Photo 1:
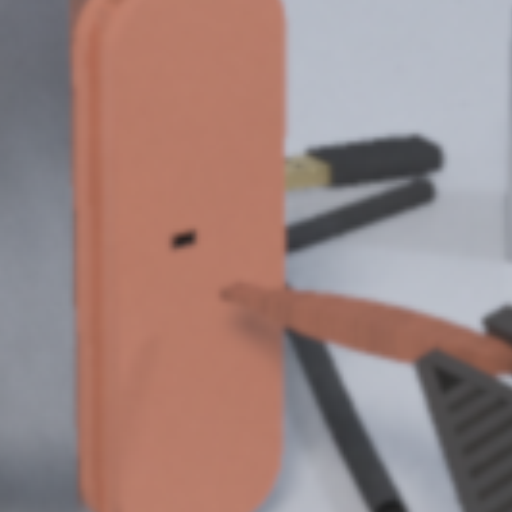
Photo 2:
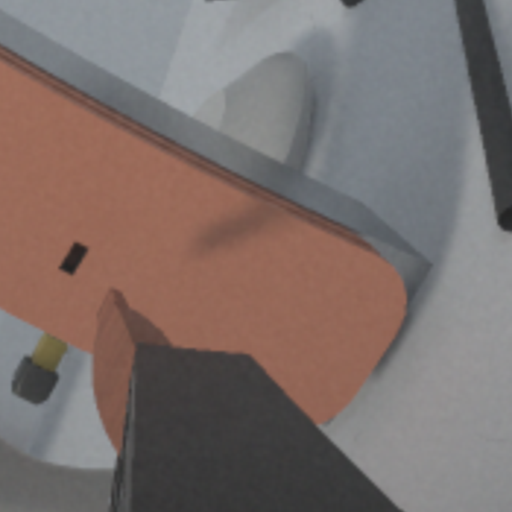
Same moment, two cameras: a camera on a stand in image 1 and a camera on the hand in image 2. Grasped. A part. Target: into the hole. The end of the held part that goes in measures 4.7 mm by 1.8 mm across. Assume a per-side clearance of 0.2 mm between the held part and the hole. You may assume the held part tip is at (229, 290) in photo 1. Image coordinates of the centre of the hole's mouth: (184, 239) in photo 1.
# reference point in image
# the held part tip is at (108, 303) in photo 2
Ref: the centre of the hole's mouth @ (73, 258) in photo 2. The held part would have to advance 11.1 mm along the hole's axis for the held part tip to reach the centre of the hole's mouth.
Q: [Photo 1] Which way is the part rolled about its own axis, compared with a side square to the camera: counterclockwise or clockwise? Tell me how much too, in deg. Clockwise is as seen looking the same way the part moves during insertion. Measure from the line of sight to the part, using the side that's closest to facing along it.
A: Hard to tell from this view: somewhere between 7° clockwise and 34° counterclockwise. A closer look or another angle would help.
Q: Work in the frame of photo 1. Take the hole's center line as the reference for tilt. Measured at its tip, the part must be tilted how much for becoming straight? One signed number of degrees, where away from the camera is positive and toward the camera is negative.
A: +9°
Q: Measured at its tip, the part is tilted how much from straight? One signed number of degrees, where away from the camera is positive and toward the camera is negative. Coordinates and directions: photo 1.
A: -9°
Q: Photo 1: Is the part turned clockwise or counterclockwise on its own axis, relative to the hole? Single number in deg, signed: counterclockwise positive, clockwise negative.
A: 3
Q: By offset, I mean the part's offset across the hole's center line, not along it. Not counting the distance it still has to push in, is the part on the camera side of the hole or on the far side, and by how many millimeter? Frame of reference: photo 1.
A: On the far side, 2.8 mm.
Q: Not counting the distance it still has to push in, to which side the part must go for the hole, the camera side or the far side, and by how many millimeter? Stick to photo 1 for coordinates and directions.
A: To the camera side, 2.8 mm.
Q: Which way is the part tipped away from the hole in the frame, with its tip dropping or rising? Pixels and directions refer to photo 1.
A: dropping
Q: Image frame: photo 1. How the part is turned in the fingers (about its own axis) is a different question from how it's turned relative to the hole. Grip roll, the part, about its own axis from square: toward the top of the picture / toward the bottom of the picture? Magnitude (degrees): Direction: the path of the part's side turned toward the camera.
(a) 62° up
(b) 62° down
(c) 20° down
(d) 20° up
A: d
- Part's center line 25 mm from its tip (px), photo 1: (354, 322)
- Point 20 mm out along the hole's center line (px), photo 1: (265, 269)
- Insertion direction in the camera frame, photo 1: [-0.59, -0.29, 0.75]
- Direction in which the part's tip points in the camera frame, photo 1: [-0.72, -0.24, 0.65]
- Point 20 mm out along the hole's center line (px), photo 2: (68, 311)
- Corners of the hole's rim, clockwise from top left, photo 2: (75, 242), (88, 248), (72, 274), (59, 268)
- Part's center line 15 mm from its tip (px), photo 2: (119, 333)
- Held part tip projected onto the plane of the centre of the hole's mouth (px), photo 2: (108, 274)
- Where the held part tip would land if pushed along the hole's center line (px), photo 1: (184, 273)
